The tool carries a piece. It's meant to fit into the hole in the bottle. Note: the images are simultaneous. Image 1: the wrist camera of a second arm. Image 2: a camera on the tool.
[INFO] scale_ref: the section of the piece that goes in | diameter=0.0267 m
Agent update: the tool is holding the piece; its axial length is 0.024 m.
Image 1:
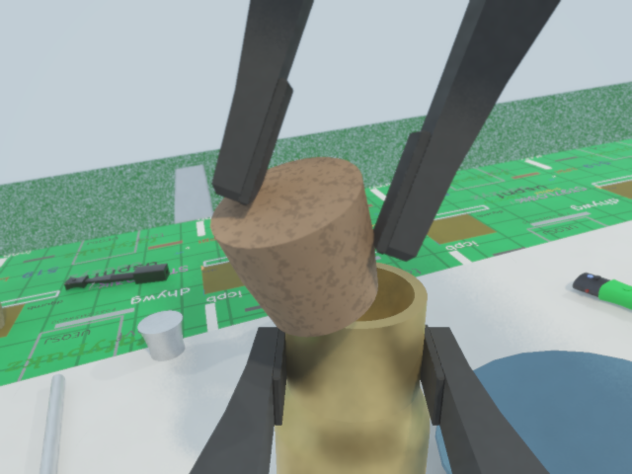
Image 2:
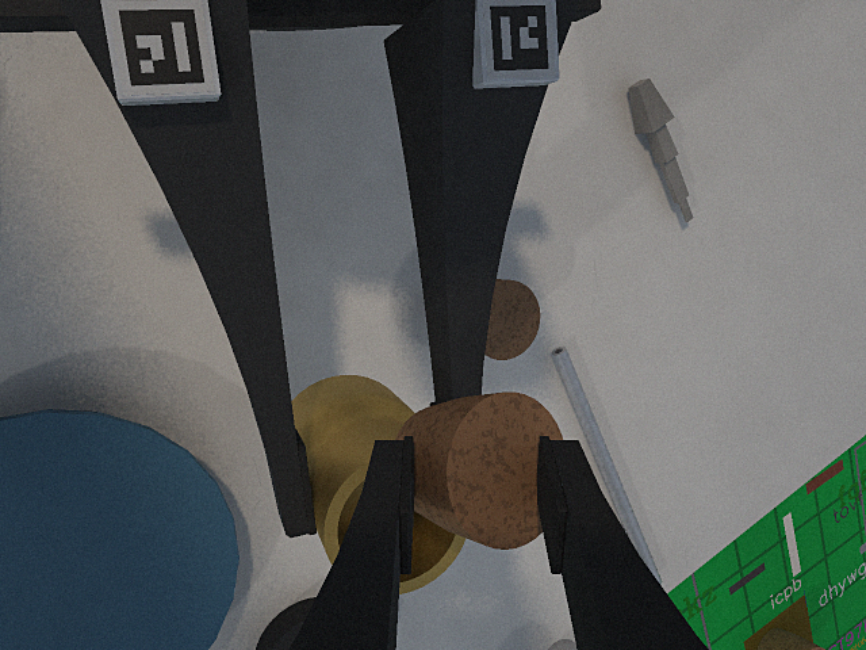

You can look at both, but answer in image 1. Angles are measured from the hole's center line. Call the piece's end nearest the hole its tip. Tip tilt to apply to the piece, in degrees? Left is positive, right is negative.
+16.1°

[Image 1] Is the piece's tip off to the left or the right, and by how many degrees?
The right, 16.1°

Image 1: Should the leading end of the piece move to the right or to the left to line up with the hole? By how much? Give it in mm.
right, 7 mm

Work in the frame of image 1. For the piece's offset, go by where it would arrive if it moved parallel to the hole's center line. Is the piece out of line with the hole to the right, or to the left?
left

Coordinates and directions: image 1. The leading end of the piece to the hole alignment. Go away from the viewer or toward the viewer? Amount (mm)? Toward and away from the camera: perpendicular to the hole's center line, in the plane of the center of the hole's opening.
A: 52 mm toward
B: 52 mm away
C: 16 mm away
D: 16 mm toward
C

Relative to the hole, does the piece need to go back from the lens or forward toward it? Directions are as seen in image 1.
Back from the lens, 16 mm.

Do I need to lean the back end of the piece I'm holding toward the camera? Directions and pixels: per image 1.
No.

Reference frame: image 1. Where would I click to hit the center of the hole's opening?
(355, 290)

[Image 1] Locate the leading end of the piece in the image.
(322, 294)

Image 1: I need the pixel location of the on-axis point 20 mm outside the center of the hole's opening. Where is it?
(357, 210)

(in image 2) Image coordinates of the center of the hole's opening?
(399, 524)

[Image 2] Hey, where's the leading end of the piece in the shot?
(437, 460)

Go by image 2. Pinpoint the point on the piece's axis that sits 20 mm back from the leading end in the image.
(498, 468)

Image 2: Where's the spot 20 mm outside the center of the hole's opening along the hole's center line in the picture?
(428, 567)

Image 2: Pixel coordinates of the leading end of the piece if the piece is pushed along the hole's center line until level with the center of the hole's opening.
(426, 449)

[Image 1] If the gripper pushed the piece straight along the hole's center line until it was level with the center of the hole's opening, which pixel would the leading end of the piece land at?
(322, 327)

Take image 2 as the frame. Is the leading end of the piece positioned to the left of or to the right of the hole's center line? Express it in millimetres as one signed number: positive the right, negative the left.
6

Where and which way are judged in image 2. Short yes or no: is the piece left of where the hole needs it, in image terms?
No

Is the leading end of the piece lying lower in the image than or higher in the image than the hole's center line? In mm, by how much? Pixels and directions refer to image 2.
higher, 17 mm

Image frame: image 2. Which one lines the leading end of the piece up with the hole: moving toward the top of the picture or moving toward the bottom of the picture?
down
